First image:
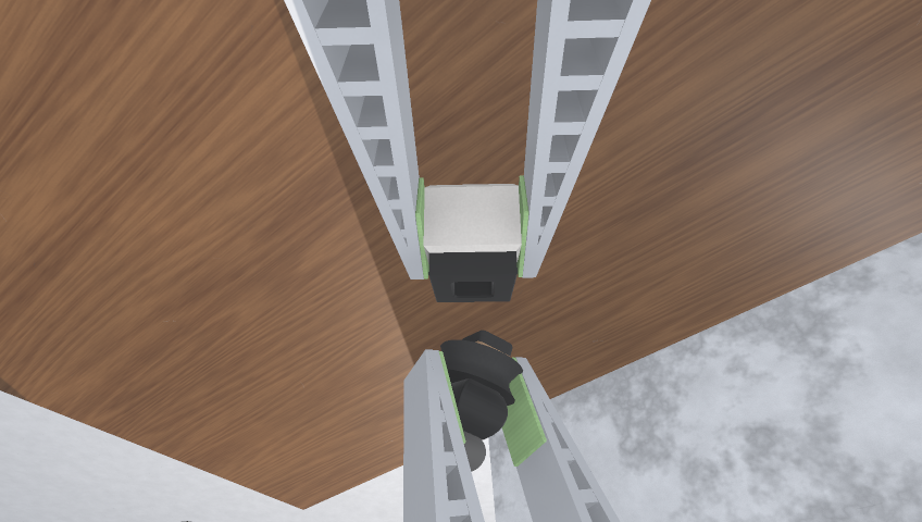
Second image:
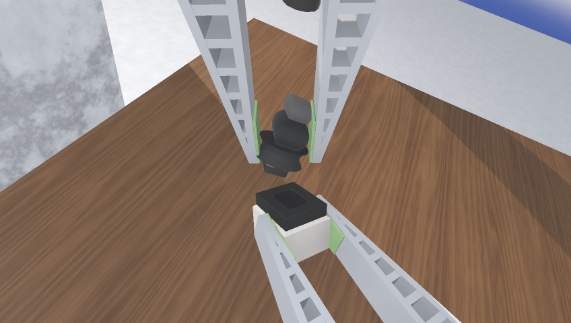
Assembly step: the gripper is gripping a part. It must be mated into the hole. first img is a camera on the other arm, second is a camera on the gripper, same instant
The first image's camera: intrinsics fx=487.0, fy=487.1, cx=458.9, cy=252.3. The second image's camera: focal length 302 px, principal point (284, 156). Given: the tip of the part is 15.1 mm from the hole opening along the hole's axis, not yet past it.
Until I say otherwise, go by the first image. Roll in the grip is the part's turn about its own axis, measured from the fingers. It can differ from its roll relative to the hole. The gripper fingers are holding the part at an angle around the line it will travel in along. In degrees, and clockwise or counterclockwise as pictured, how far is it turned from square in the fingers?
7 degrees, counterclockwise

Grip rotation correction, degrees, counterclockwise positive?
-7°

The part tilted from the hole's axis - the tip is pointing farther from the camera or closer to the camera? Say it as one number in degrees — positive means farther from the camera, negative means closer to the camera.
12

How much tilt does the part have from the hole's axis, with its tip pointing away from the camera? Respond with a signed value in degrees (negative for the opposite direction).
12

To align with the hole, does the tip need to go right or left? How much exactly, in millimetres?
Left, 4.0 mm

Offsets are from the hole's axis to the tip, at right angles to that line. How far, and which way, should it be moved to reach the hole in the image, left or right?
4.0 mm left

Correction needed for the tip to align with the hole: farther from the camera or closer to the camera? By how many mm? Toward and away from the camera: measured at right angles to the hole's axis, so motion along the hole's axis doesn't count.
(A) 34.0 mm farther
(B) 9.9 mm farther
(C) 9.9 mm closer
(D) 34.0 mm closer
C

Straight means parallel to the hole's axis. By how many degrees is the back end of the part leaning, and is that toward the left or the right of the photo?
18°, toward the left.

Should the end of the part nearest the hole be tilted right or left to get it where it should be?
left

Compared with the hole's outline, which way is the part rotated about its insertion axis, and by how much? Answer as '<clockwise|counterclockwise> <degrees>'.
clockwise 26

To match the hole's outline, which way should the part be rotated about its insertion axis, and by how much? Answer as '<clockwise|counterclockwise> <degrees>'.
counterclockwise 26

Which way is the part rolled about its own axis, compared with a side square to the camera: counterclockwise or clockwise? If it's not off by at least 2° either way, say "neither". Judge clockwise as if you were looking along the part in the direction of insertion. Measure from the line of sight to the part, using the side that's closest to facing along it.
Clockwise
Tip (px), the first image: (486, 342)
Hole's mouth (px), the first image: (473, 290)
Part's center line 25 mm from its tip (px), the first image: (462, 415)
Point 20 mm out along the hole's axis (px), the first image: (474, 352)
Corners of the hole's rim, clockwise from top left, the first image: (452, 282), (493, 281), (492, 297), (454, 297)
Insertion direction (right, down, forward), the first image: [-0.01, -0.94, 0.35]
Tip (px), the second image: (273, 168)
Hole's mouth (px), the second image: (290, 197)
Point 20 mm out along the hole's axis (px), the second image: (289, 164)
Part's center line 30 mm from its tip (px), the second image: (294, 117)
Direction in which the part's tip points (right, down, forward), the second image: [-0.36, 0.87, 0.33]
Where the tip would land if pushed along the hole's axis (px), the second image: (274, 192)
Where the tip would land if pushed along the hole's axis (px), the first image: (485, 297)
